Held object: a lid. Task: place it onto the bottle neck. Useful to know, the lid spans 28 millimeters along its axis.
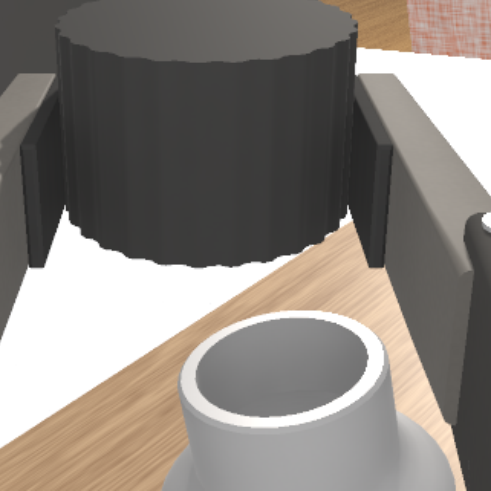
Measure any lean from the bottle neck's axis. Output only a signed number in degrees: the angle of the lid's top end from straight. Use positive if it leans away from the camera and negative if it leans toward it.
-4

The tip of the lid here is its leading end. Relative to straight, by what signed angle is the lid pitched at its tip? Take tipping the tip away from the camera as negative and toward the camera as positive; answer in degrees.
-4°

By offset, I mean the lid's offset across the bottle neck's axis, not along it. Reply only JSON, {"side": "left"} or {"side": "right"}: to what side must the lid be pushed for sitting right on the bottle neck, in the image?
{"side": "right"}

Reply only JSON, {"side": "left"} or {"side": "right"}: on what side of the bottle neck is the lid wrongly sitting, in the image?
{"side": "left"}

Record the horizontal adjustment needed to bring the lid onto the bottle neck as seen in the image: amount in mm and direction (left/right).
7.1 mm right

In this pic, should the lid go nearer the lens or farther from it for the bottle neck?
Farther

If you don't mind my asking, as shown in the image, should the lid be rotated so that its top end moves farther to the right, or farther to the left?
Its top end should move 10° farther to the left.

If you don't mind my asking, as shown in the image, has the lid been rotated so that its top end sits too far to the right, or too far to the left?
Its top end sits 10° too far to the right.

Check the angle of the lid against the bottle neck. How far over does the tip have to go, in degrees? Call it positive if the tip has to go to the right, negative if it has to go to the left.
+10°
